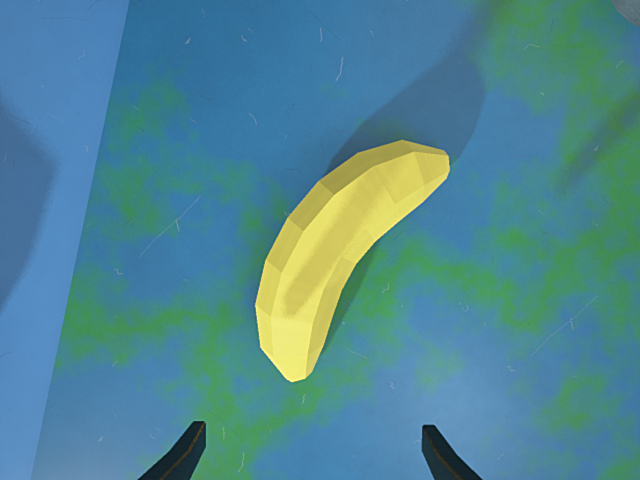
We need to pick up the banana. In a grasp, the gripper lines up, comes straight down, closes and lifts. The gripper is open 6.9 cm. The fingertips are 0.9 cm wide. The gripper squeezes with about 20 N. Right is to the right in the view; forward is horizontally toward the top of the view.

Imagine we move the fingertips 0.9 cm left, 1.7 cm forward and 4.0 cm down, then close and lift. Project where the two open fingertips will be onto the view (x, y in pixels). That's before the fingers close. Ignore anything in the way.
(210, 341) and (376, 344)

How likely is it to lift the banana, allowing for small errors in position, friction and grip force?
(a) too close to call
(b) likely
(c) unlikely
b

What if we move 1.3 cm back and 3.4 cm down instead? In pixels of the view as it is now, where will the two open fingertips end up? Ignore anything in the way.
(229, 419) and (399, 421)

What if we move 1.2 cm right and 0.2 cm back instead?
(242, 440) and (458, 444)

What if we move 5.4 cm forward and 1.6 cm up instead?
(185, 277) and (440, 281)
